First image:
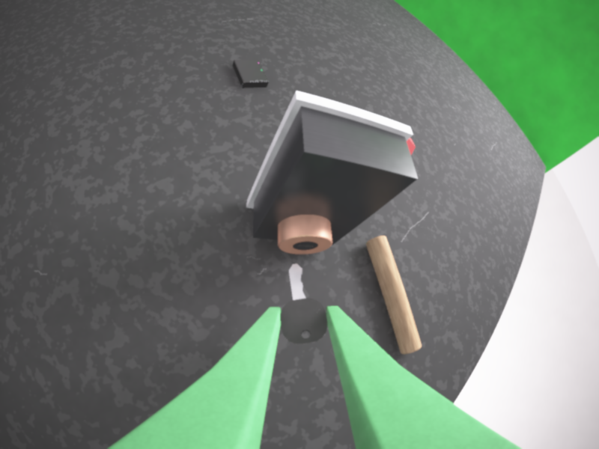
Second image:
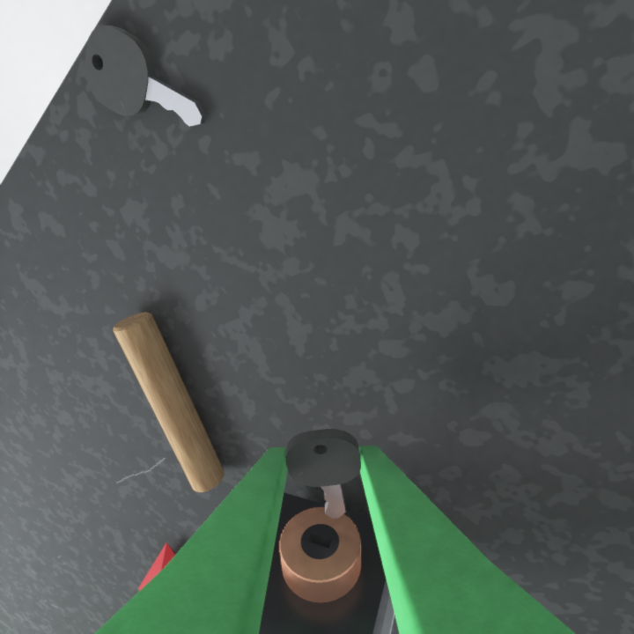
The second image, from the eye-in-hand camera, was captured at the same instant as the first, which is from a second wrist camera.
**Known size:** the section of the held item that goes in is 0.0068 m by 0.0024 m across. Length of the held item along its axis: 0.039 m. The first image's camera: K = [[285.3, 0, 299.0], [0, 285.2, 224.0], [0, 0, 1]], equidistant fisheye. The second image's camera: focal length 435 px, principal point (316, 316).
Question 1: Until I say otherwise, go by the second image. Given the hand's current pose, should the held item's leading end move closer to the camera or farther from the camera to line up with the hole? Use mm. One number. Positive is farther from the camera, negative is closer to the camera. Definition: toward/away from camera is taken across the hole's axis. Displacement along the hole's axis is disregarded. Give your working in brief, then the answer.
The second image: leading end at (335, 514), hole at (319, 540)
The first image: leading end at (294, 264), hole at (305, 245)
Let g be the gap along the axis, d the offset away from the second image's camera, and s the offset to the right in the second image
s ≈ 5.7 mm
In the second image it looks 7.2 mm out along the axis: 0.58 g + 0.81 d - 0.02 s = 7.2
In the first image it looks 9.2 mm out along the axis: 0.94 g + 0.34 d = 9.2
Solving: g = 8.8 mm, d = 2.7 mm
=> -2.7
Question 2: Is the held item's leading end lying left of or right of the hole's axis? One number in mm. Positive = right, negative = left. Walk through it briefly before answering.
Leading end at (335, 514), hole at (319, 540)
Gap along the axis ≈ 8.8 mm
Pushed straight in, it lands at (336, 532)
Its miss has a component of 17.1 px right
Scale that way ≈ 3.01 px/mm
Offset = 17.1 / 3.01 = 5.7 mm
=> 5.7
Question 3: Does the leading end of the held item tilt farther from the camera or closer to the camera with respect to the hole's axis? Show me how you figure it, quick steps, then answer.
Leading end at (335, 514)
30 mm back along its center line: (322, 456)
If it were straight, that would be at (332, 445)
The difference has a component of 9.3 px closer to the camera
At about 2.52 px/mm, that's 9.3 / 2.52 = 3.7 mm
Its tail end leans asin(3.7 / 30) = 7° that way, so its leading end points farther from the camera
=> farther
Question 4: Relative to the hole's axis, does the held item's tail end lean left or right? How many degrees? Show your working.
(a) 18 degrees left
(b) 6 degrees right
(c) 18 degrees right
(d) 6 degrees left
Leading end at (335, 514)
30 mm back along its center line: (322, 456)
If it were straight, that would be at (332, 445)
The difference has a component of 10.7 px left
At about 3.44 px/mm, that's 10.7 / 3.44 = 3.1 mm
Its tail end leans asin(3.1 / 30) = 6° that way, so its leading end points right
=> d
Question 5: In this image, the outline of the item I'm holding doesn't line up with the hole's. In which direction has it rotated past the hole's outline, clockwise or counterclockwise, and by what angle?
Counterclockwise, 21°.
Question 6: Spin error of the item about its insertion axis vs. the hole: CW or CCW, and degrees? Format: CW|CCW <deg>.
CCW 21
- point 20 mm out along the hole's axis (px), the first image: (307, 285)
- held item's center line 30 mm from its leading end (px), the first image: (304, 323)
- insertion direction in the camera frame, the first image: [-0.05, -0.91, 0.41]
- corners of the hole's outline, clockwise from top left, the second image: (311, 533), (332, 540), (329, 548), (307, 541)
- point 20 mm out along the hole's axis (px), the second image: (317, 498)
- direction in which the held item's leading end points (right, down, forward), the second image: [0.15, 0.81, 0.56]
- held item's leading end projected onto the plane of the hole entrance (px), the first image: (294, 248)
